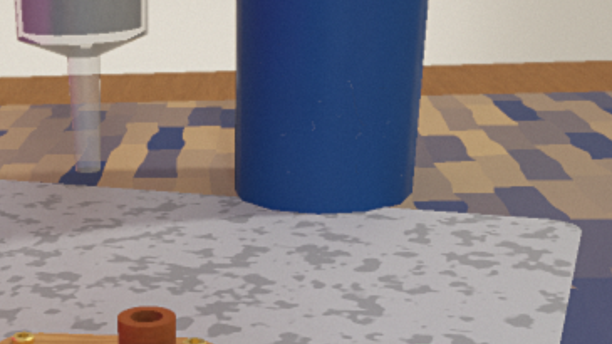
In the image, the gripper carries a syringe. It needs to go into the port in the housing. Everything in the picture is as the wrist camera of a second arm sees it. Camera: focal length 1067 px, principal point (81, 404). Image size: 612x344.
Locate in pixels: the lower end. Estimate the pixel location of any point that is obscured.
(88, 169)
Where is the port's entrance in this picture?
(146, 316)
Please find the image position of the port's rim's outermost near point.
(147, 322)
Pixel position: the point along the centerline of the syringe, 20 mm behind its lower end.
(82, 42)
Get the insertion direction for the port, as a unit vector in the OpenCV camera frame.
[0.05, 0.90, 0.44]
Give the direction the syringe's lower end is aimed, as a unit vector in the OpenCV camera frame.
[0.05, 0.90, 0.43]
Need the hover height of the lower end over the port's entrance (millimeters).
25.7 mm
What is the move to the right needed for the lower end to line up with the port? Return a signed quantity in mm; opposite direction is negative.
+8.9
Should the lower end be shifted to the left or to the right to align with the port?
Right
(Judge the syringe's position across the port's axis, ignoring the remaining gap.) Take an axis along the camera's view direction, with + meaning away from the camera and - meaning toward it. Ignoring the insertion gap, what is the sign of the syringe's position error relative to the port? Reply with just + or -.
+
